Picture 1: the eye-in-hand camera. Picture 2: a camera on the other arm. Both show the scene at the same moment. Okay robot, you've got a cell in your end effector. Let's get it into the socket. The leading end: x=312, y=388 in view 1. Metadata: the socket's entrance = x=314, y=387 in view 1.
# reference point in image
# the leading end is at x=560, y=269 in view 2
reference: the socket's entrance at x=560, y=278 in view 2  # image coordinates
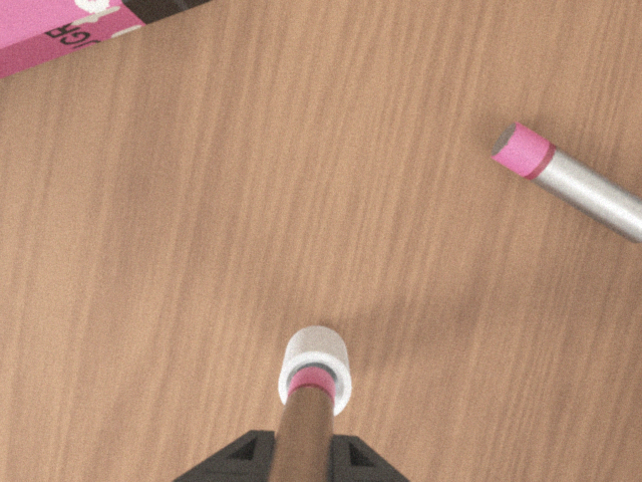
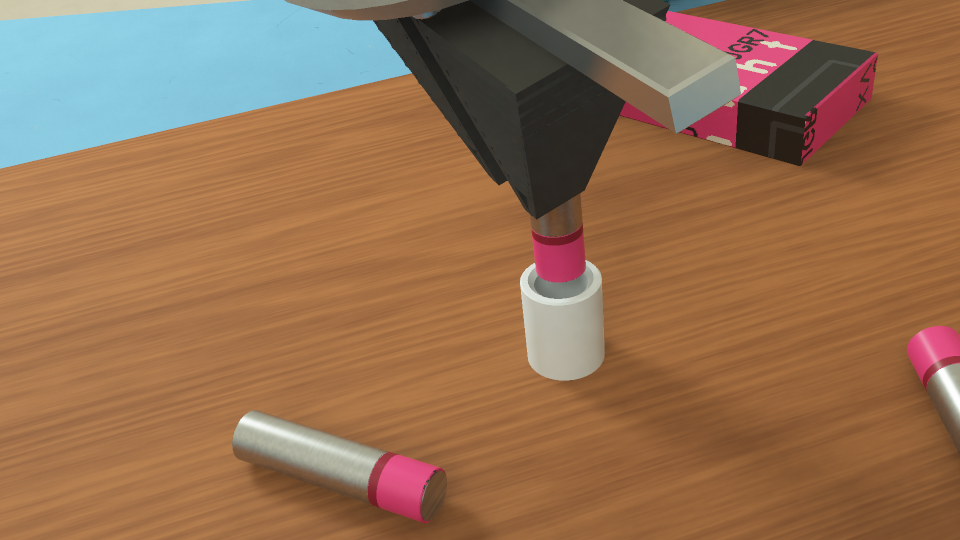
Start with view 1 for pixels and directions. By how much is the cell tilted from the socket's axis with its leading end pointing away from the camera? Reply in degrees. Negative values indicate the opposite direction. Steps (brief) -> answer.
Leading end at x=312, y=388
30 mm back along its center line: x=301, y=462
If it were straight, that would be at x=308, y=463
The difference has a component of 0.0 px away from the camera
At about 5.62 px/mm, that's 0.0 / 5.62 = 0.0 mm
Its back end leans asin(0.0 / 30) = 0° that way
So: 0
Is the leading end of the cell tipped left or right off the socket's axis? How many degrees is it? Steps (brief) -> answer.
Leading end at x=312, y=388
30 mm back along its center line: x=301, y=462
If it were straight, that would be at x=308, y=463
The difference has a component of 7.0 px left
At about 5.96 px/mm, that's 7.0 / 5.96 = 1.2 mm
Its back end leans asin(1.2 / 30) = 2° that way, so its leading end points right
So: 2 degrees right
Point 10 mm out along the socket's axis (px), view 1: x=314, y=406
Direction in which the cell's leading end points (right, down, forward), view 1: [0.05, -0.11, 0.99]
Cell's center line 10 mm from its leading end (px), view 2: x=557, y=229
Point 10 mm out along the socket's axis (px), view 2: x=557, y=239
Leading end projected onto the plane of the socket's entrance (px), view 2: x=561, y=276
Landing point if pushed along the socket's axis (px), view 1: x=312, y=384
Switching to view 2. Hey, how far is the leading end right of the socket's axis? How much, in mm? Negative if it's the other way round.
0.2
